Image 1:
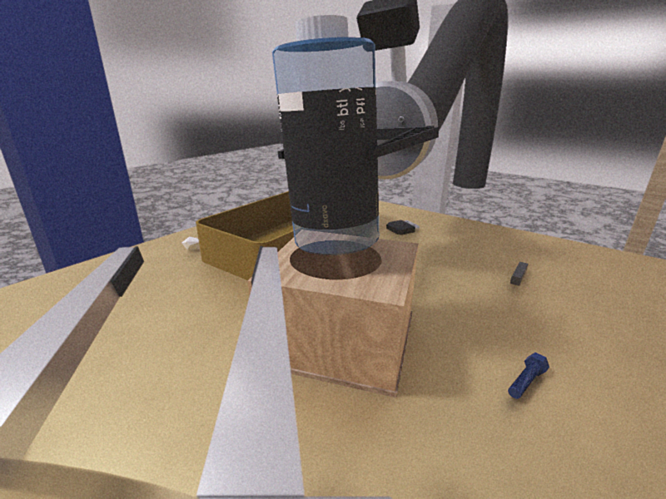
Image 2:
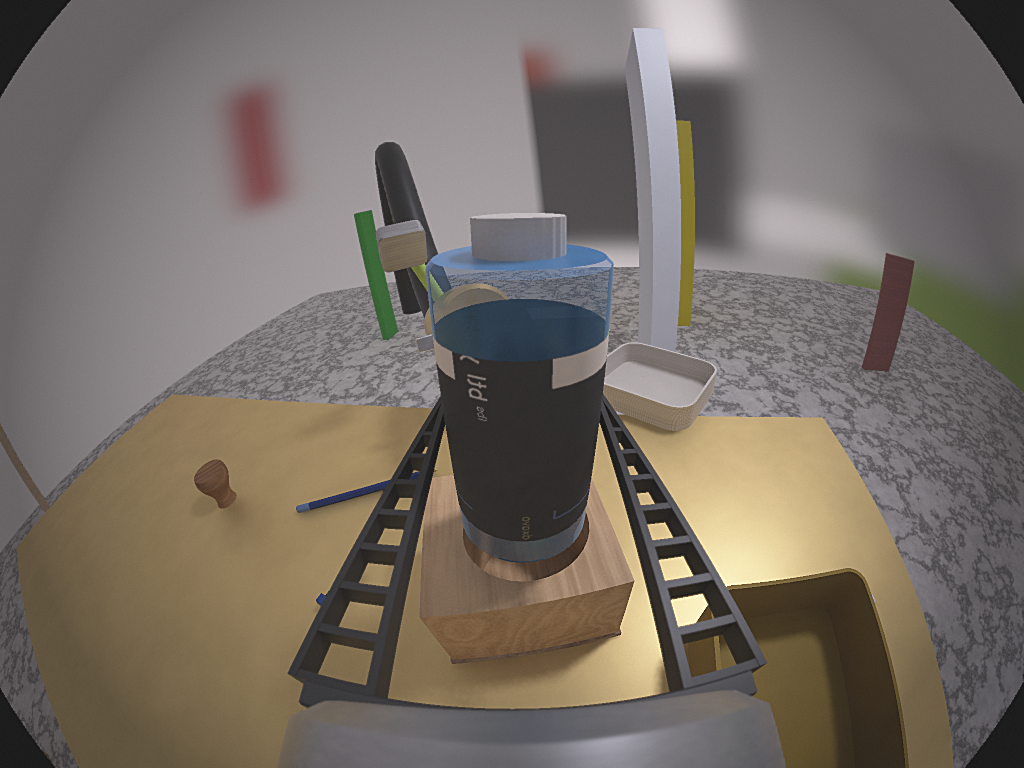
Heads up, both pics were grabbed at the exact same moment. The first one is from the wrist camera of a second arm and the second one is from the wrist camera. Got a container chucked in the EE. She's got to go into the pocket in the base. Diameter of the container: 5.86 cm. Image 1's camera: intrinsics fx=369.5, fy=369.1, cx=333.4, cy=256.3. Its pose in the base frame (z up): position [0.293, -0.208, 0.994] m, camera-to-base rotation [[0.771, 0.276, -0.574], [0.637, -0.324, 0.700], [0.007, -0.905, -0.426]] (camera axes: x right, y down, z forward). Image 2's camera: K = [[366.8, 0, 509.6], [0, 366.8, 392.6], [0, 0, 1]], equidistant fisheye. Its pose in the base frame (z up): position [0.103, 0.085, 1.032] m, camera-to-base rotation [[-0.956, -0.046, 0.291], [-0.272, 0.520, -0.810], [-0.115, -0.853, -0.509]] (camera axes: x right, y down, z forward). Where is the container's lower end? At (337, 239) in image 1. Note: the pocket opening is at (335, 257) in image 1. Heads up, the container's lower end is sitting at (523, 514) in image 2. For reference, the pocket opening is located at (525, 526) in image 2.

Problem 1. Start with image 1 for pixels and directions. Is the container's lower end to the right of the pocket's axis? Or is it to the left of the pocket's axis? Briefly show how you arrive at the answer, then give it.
Bottom at (337, 239), pocket at (335, 257)
Gap along the axis ≈ 12.8 mm
Pushed straight in, it lands at (336, 256)
Its miss has a component of 1.2 px right
Scale that way ≈ 1.41 px/mm
Offset = 1.2 / 1.41 = 0.9 mm
Answer: Right

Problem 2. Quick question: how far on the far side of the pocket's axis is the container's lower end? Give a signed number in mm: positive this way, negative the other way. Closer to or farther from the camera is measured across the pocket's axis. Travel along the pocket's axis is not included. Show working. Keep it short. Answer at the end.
Image 1: bottom at (337, 239), pocket at (335, 257)
Image 2: bottom at (523, 514), pocket at (525, 526)
Let g be the gap along the axis, d the offset away from image 1's camera, and s the offset to the right in image 1
s ≈ 0.9 mm
In image 1 it looks 12.5 mm out along the axis: 0.9 g + 0.43 d = 12.5
In image 2 it looks 6.3 mm out along the axis: 0.62 g - 0.74 d - 0.25 s = 6.3
Solving: g = 12.9 mm, d = 2.0 mm
Answer: 2.0

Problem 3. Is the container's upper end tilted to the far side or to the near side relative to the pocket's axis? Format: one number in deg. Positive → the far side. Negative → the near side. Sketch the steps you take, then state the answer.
If it were straight, the container would be seen about 67° from end-on
It's seen about 69° from end-on
Its upper end leans 69 - 67 = 2° to the far side, so its bottom points to the near side
Answer: 2
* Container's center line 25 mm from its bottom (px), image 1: (334, 204)
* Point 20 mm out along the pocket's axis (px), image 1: (335, 231)
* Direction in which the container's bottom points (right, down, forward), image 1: [0.07, 0.92, 0.39]
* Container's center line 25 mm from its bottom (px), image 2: (522, 477)
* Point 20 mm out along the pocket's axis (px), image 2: (521, 501)
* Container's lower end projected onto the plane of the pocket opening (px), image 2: (525, 530)

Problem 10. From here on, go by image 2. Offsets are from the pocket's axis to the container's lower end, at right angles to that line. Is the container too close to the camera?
Yes.
